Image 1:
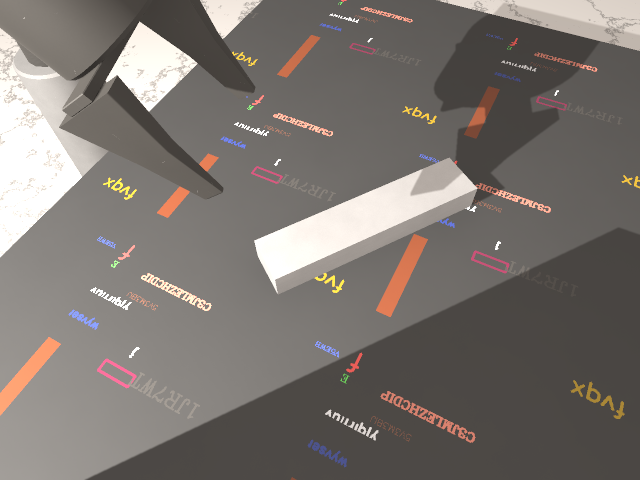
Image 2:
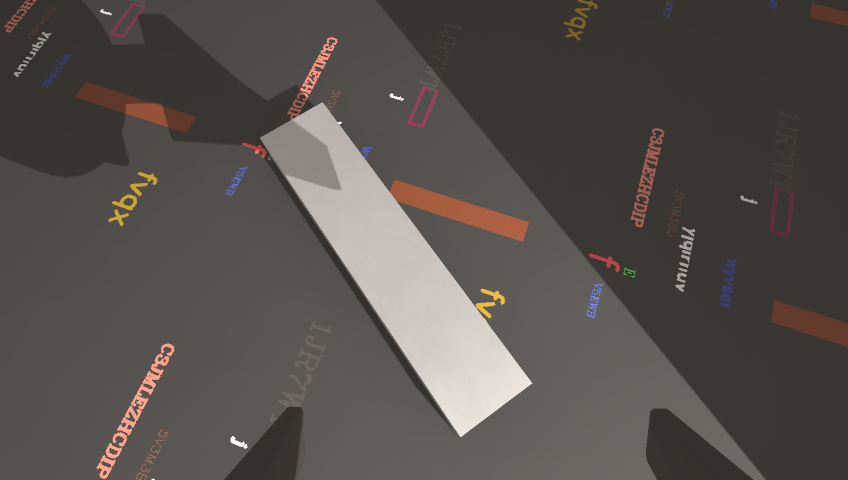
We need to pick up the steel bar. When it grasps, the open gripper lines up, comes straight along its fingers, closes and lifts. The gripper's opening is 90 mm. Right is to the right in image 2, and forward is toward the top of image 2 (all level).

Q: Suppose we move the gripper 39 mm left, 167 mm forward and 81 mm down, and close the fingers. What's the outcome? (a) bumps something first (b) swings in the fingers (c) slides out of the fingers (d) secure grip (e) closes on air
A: e

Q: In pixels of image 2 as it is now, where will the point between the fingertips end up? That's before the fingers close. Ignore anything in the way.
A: (380, 95)

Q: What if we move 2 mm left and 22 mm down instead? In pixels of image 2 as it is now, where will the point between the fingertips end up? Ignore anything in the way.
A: (464, 432)

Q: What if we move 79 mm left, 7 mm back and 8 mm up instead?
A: (156, 462)

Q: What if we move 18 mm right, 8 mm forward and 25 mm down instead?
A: (524, 406)

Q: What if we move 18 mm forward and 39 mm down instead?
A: (465, 376)

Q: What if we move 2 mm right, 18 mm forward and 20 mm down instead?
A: (474, 372)

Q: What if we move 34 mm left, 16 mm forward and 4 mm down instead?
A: (351, 373)
